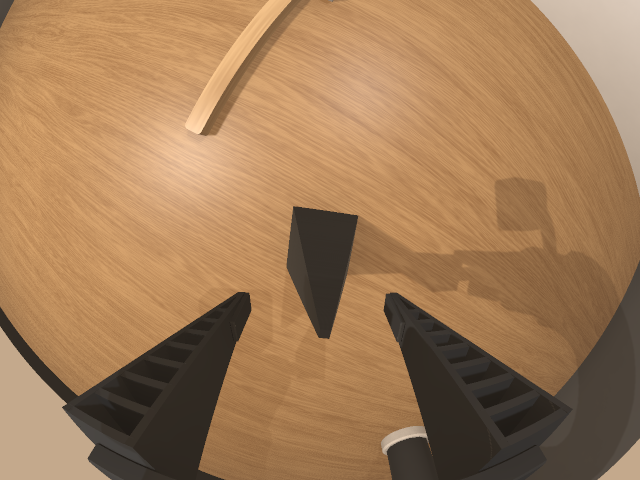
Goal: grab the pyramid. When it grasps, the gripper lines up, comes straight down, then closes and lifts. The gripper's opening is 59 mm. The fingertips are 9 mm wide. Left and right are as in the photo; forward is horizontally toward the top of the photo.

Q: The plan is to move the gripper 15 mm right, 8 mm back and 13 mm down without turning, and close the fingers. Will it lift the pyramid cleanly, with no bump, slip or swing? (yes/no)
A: yes
